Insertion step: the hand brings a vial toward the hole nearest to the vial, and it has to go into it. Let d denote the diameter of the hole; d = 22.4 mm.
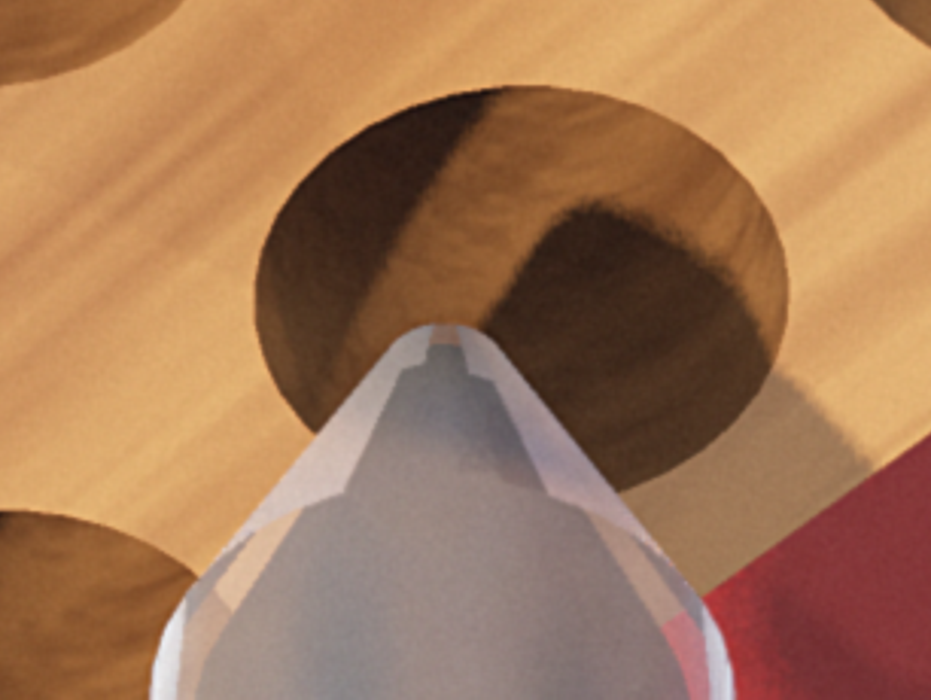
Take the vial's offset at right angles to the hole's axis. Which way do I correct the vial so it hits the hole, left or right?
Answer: right
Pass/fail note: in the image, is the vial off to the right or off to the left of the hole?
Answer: Off to the left
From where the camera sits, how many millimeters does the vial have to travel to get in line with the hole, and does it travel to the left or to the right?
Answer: 3.3 mm, to the right
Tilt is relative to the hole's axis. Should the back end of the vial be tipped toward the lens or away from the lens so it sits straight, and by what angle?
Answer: Away from the lens, 2°
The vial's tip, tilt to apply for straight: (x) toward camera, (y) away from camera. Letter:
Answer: x
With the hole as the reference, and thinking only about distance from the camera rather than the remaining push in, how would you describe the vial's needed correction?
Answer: Closer to the camera
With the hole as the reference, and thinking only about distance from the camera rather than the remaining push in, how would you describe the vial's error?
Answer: Further from the camera than the target
